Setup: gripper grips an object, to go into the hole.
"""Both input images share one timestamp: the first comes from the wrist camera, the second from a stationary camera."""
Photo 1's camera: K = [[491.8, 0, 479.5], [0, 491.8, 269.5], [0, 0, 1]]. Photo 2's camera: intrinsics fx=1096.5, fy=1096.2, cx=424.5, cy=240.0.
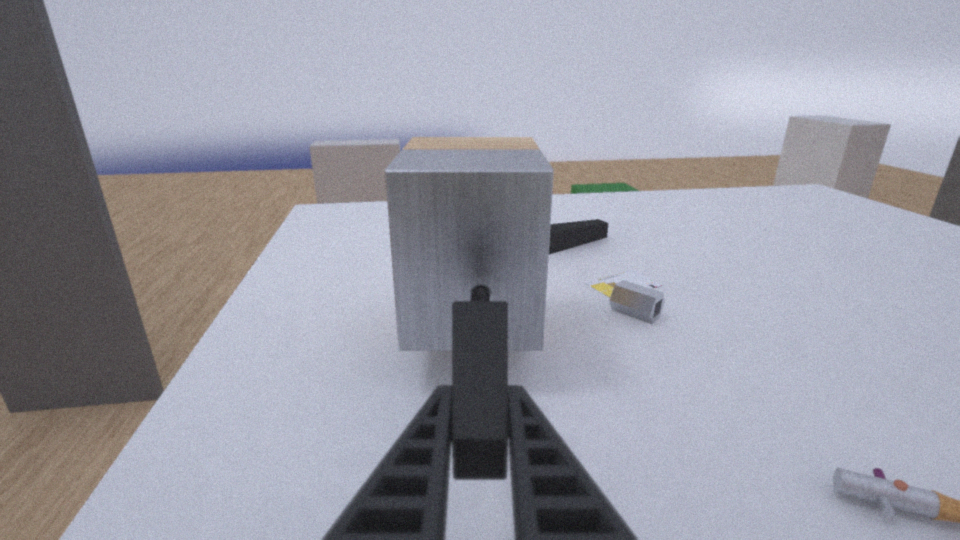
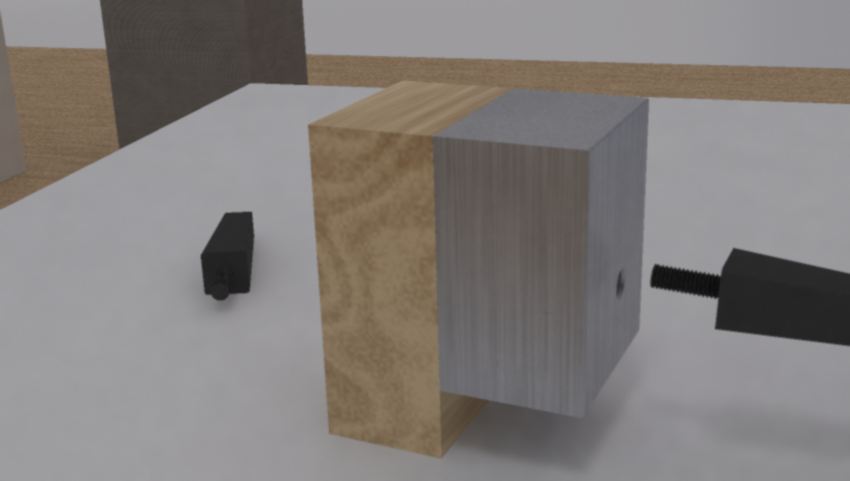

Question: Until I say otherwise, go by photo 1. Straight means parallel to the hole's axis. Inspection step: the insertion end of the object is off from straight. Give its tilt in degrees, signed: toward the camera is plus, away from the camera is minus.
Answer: 2°

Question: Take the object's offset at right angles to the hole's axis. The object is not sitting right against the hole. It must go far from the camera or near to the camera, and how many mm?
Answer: Far from the camera, by 4.4 mm.
